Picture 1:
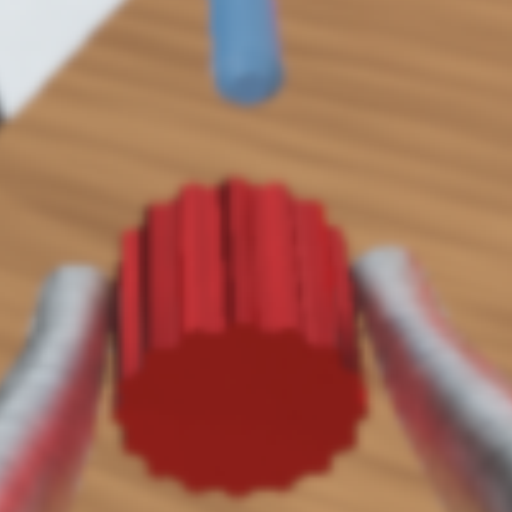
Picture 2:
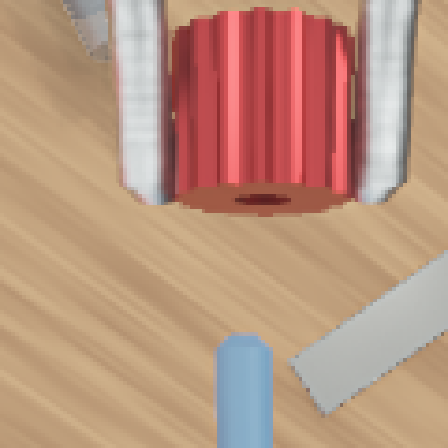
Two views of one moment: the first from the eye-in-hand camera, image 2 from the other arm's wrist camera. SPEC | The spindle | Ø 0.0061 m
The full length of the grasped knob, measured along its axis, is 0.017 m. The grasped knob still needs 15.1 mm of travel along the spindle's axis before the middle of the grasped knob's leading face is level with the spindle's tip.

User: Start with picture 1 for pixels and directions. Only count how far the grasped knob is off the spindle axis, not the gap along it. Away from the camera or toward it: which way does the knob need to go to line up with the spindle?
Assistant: toward
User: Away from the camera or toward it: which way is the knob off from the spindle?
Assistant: away
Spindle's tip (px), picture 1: (250, 88)
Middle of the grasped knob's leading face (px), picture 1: (233, 268)
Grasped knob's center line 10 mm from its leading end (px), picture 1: (237, 353)
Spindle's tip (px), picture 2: (242, 335)
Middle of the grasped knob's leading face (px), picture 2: (262, 200)
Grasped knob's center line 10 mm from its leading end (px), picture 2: (262, 104)
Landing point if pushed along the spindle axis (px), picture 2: (264, 340)
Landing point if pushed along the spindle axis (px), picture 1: (224, 154)
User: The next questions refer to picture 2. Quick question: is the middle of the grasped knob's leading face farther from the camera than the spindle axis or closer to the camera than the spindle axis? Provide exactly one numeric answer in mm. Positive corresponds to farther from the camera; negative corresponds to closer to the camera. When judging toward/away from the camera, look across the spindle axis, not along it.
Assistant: 7
